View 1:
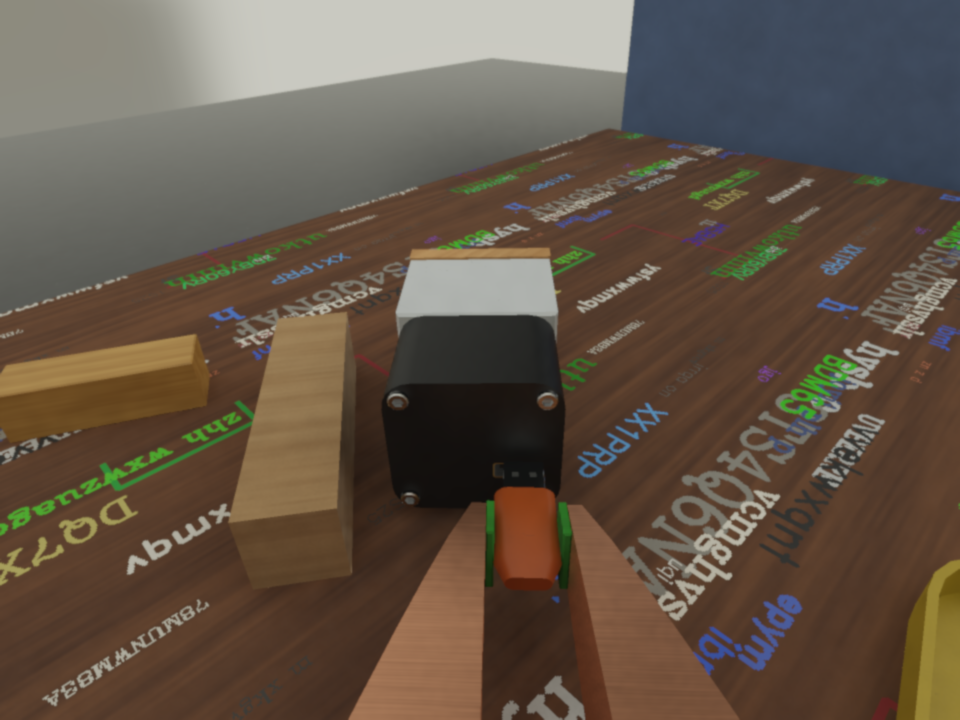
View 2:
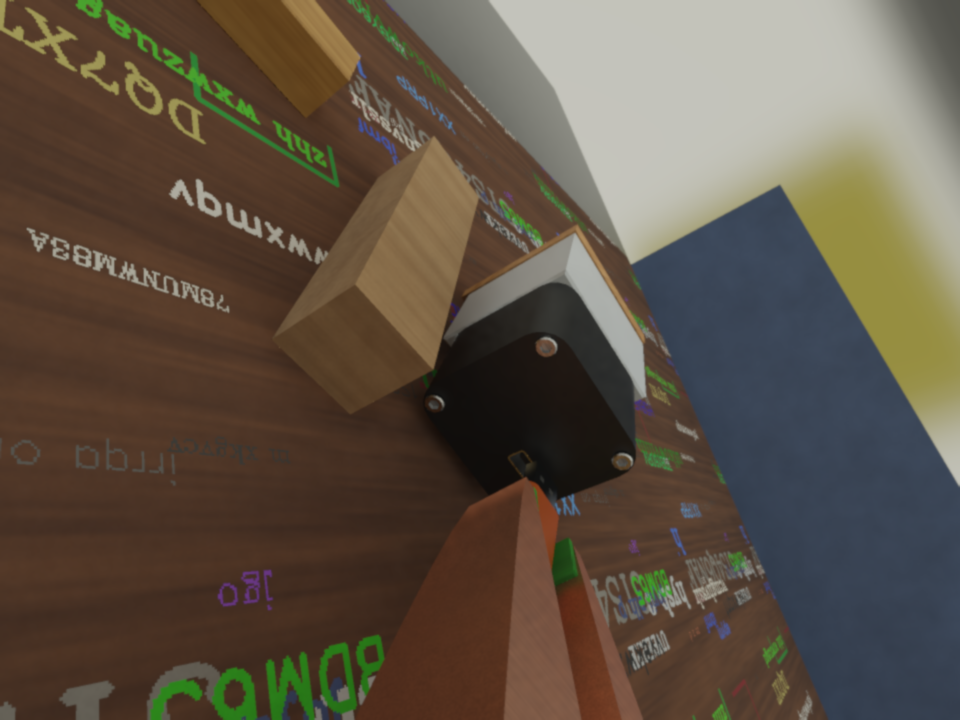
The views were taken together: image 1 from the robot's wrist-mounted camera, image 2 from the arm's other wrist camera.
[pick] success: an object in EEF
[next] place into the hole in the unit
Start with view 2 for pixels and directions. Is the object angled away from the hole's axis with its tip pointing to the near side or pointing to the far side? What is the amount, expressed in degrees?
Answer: 0°
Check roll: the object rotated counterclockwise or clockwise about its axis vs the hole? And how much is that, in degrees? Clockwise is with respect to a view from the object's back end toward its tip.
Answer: 2° clockwise
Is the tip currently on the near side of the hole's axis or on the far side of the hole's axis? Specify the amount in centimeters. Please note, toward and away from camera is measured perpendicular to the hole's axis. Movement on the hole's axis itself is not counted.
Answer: 0.13 cm to the near side
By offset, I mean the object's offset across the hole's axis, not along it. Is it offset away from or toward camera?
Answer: Toward
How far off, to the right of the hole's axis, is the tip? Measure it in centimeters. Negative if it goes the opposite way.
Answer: 0.51
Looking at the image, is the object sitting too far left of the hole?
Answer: No
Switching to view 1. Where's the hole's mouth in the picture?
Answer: [514, 470]
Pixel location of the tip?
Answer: [523, 466]
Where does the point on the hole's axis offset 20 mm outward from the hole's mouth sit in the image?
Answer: [516, 519]
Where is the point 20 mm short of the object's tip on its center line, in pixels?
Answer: [525, 517]
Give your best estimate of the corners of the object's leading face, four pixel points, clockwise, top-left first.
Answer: [503, 460], [543, 461], [542, 472], [503, 471]
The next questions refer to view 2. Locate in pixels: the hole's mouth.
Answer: [526, 469]
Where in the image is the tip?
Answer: [542, 476]
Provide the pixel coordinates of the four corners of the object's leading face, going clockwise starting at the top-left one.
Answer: [526, 464], [538, 459], [558, 488], [545, 492]
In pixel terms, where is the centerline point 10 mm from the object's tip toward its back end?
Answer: [538, 497]
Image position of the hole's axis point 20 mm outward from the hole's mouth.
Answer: [517, 512]
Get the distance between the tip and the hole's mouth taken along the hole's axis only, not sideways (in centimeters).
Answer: 0.33
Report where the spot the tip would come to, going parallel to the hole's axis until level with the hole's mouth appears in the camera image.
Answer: [543, 469]
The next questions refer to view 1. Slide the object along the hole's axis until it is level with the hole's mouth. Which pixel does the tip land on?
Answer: [522, 459]
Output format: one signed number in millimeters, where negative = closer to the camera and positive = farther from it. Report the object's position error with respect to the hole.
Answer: -4.6
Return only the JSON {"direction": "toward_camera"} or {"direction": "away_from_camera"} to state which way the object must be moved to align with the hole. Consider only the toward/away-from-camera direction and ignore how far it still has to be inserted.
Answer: {"direction": "away_from_camera"}
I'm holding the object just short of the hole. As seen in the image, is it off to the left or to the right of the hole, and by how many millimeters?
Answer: To the right, 2.6 mm
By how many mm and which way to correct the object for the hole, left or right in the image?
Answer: 2.6 mm left
